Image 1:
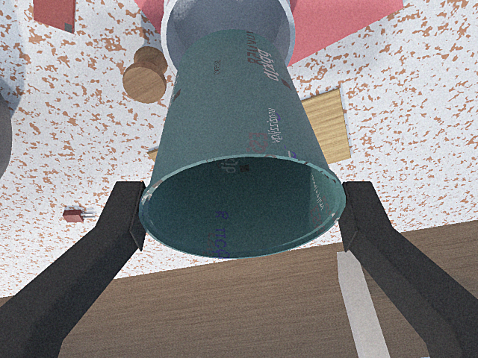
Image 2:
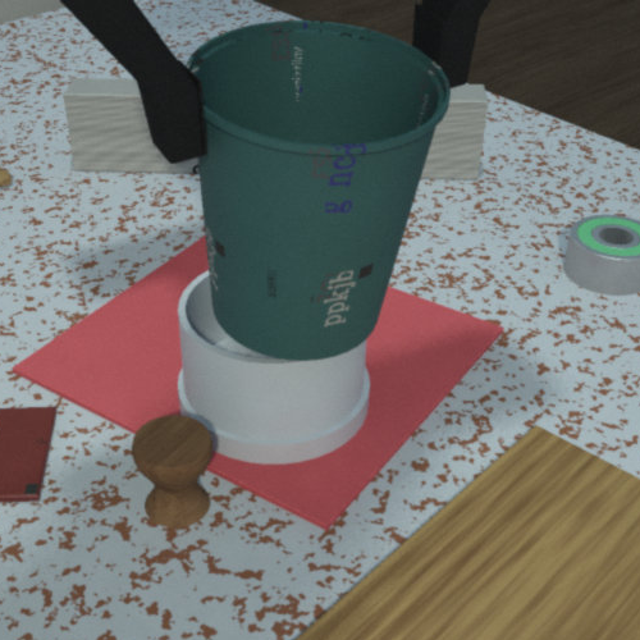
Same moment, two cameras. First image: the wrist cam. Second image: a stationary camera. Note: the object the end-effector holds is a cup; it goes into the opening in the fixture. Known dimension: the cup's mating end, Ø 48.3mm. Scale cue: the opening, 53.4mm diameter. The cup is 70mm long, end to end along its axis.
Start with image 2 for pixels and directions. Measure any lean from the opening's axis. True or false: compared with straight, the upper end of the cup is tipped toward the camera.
True
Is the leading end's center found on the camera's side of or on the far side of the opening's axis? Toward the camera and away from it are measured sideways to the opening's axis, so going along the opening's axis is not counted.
Camera's side
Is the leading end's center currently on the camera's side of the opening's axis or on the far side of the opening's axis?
Camera's side
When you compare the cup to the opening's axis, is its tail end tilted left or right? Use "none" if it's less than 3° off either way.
Right
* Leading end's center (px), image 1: (232, 81)
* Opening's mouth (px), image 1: (228, 44)
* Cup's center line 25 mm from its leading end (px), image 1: (235, 120)
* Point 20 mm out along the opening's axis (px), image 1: (229, 68)
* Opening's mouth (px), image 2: (273, 305)
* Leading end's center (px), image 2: (295, 304)
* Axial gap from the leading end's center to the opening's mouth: 8.0 mm
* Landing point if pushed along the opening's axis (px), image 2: (295, 327)
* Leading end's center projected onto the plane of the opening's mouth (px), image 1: (231, 72)
